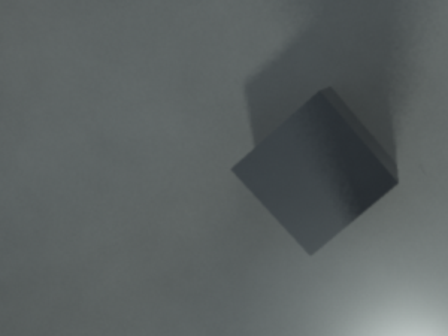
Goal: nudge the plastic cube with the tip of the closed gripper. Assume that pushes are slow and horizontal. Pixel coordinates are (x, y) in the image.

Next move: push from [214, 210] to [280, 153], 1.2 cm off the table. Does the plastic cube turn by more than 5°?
Yes.
